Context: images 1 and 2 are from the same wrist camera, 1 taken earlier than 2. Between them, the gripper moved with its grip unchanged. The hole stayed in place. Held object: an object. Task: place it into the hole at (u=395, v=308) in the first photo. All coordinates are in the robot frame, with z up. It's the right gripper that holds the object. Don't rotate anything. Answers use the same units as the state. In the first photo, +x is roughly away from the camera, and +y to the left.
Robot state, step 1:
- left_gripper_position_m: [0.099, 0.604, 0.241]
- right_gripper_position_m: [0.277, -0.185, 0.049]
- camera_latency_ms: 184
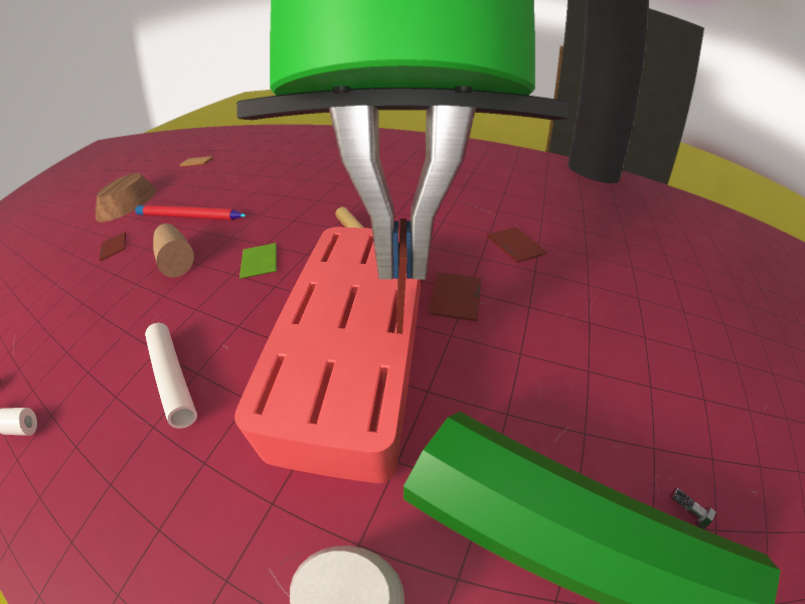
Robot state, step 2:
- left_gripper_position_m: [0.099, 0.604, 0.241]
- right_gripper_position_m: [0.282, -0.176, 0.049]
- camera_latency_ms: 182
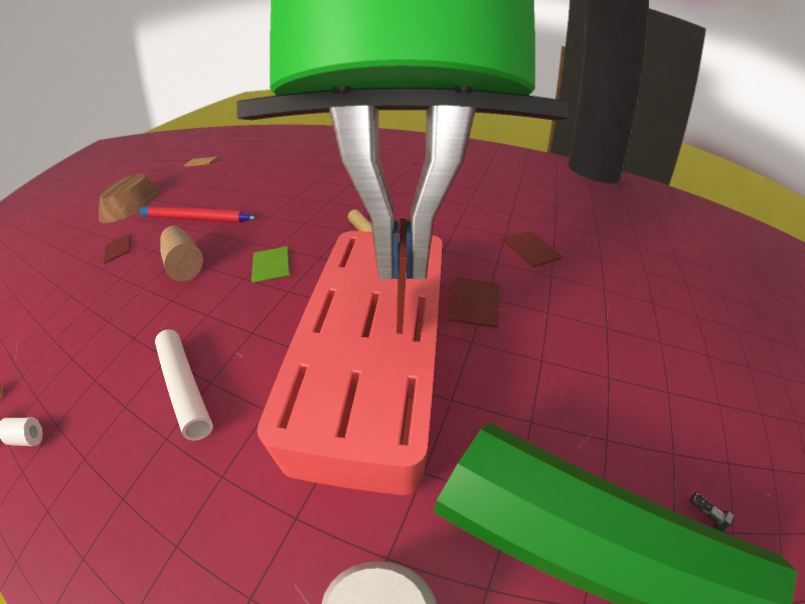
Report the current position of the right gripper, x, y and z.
[0.282, -0.176, 0.049]
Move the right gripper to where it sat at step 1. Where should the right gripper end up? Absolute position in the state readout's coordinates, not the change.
[0.277, -0.185, 0.049]
